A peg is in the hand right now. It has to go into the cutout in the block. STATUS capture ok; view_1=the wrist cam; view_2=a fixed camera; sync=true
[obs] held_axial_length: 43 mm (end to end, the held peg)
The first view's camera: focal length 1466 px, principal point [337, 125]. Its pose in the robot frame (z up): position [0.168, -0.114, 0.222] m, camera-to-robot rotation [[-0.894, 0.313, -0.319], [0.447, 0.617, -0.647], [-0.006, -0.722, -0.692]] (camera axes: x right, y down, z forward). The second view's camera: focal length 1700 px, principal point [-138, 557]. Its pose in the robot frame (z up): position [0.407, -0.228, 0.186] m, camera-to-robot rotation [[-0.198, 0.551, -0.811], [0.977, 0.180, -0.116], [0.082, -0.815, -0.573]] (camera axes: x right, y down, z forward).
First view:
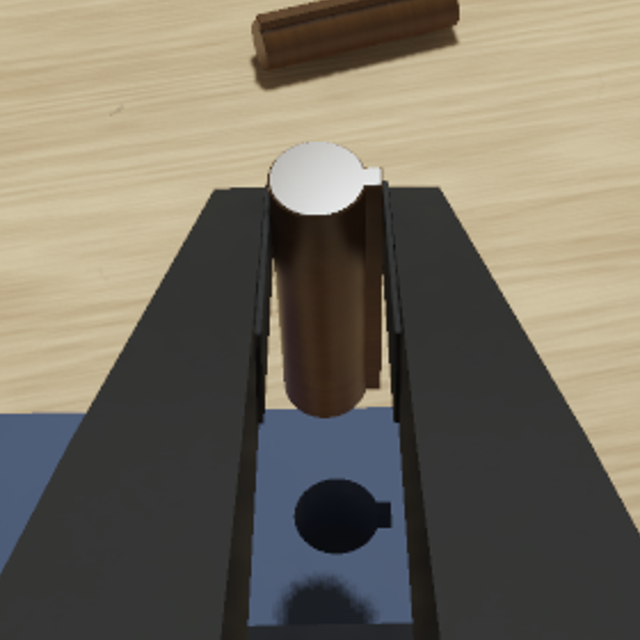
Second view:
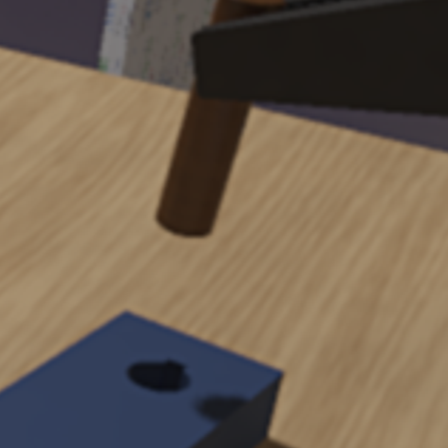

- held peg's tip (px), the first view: [325, 382]
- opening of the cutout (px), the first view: [336, 515]
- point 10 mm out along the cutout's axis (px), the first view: [336, 477]
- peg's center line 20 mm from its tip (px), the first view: [321, 295]
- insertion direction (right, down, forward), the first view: [0.01, 0.72, 0.69]
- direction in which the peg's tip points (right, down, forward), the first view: [0.02, 0.65, 0.76]
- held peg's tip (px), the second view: [183, 224]
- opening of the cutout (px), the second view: [158, 376]
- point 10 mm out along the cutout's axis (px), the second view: [168, 329]
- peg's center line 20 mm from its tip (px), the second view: [214, 119]
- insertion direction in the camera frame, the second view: [-0.08, 0.82, 0.57]
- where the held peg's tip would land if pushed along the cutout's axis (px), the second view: [152, 377]
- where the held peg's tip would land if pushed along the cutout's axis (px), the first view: [328, 511]

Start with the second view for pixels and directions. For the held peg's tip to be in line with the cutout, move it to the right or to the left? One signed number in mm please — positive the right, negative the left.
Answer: 1.2

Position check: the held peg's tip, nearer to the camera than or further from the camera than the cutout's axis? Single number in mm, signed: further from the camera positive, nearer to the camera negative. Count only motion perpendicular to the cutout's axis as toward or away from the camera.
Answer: -0.9

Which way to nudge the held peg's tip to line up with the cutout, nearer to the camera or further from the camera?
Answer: further

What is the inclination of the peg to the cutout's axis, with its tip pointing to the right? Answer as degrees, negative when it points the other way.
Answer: -5

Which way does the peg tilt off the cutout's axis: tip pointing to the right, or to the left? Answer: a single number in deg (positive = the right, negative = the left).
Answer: -5

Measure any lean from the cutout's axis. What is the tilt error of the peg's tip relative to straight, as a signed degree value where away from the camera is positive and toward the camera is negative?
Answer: +3°

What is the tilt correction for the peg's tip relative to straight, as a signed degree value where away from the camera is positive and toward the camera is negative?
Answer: -3°

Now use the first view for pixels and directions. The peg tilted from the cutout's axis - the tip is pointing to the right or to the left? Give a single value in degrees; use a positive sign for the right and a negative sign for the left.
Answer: 1
